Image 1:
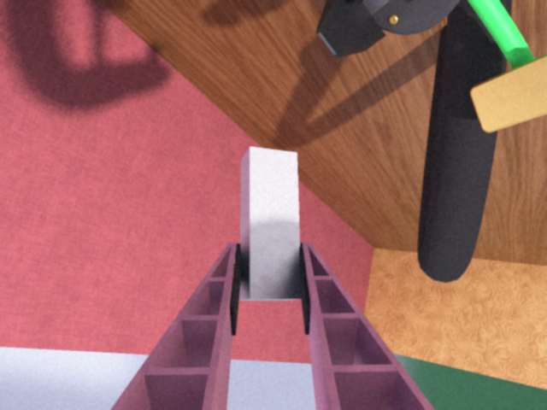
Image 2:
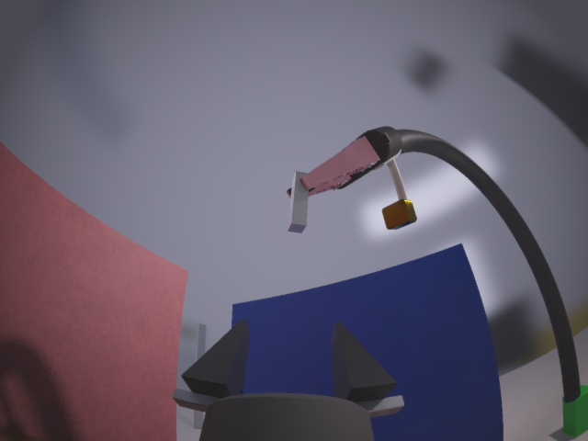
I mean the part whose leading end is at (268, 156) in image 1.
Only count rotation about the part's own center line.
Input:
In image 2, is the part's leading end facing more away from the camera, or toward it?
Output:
Toward
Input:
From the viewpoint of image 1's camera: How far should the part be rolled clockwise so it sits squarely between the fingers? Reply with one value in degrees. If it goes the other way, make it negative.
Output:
-19
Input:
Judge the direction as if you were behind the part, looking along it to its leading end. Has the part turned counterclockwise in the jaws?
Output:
No
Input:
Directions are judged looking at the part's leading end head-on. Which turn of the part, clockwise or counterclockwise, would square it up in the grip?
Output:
Clockwise
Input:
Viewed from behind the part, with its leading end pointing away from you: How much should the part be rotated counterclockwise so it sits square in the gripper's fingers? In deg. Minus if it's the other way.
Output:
19
